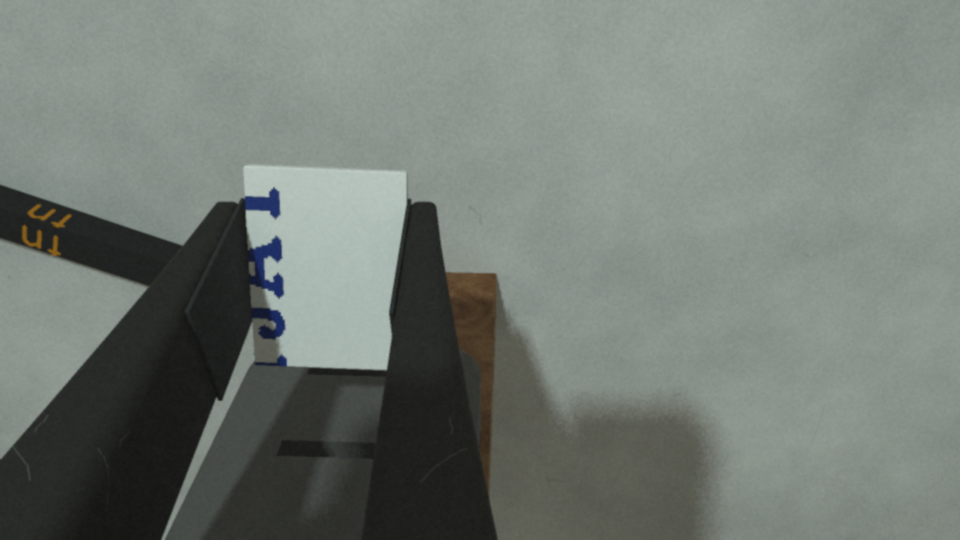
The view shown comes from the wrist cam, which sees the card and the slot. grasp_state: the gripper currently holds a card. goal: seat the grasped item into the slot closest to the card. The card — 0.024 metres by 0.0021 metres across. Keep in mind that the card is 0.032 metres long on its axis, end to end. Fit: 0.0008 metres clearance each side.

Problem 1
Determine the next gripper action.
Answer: Tilt the card's rear end 6 degrees to the left and 15 degrees toward the viewer, pivoting on its leading end. Move the card 1.2 mm to the right. Then push it straight in.
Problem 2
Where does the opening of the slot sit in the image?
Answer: (350, 450)
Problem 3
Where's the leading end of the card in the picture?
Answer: (331, 365)
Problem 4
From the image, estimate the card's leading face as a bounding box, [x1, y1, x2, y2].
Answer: [254, 360, 406, 371]
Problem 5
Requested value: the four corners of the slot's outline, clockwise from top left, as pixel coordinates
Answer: (282, 439), (423, 444), (421, 460), (276, 455)
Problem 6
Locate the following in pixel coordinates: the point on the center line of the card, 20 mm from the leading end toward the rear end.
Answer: (328, 246)
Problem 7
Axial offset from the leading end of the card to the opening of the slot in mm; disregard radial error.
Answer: 19.8 mm
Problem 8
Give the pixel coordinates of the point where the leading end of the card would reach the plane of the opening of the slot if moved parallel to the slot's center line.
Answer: (344, 451)
